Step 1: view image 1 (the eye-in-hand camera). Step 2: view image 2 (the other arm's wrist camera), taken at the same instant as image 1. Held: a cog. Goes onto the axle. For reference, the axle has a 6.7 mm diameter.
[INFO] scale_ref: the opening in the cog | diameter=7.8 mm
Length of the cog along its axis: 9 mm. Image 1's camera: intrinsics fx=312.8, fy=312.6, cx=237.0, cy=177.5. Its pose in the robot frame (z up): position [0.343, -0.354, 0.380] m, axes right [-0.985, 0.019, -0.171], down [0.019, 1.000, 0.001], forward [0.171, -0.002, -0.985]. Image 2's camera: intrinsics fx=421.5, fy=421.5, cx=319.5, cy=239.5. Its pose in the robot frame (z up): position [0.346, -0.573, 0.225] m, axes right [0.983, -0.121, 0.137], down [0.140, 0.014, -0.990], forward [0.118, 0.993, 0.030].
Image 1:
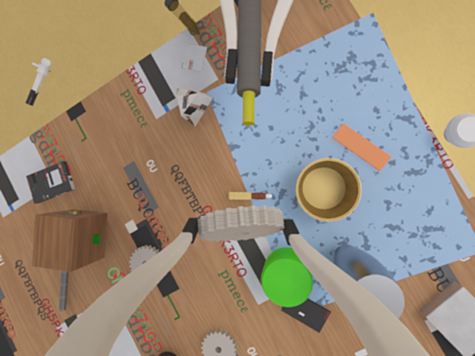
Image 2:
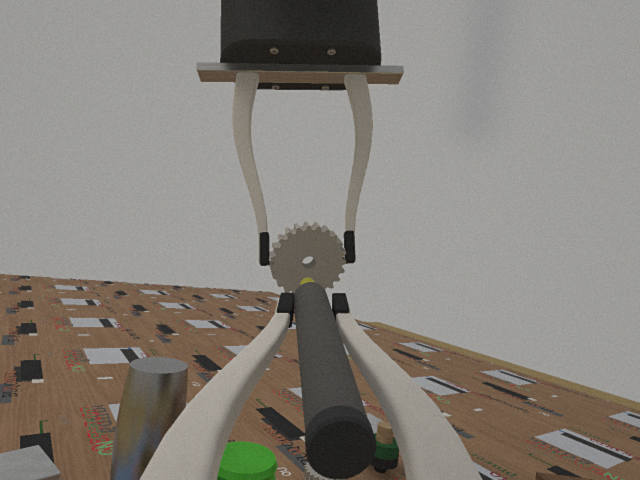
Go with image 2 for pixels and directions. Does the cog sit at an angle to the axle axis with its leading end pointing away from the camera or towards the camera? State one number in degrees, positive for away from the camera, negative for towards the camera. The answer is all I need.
9

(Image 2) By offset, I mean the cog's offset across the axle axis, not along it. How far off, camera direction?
3.8 mm too far from the camera.

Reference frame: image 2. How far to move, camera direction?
3.8 mm toward the camera.

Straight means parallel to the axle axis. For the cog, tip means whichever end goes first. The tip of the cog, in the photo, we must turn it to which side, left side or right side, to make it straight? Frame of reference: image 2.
left

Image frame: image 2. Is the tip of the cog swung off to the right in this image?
Yes.
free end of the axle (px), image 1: (248,123)
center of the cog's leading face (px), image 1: (239,217)
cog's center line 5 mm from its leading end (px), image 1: (240,226)
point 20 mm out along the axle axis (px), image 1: (248,158)
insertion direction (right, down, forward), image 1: [0.02, -0.98, 0.21]
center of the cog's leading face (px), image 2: (309,262)
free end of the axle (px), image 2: (307,284)
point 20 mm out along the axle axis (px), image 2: (305,272)
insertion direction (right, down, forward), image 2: [0.09, 0.19, -0.98]
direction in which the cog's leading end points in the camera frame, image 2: [0.20, 0.32, -0.93]
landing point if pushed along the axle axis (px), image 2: (316,290)
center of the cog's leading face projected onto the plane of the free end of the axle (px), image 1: (241,125)

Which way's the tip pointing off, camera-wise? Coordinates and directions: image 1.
Away from the camera.
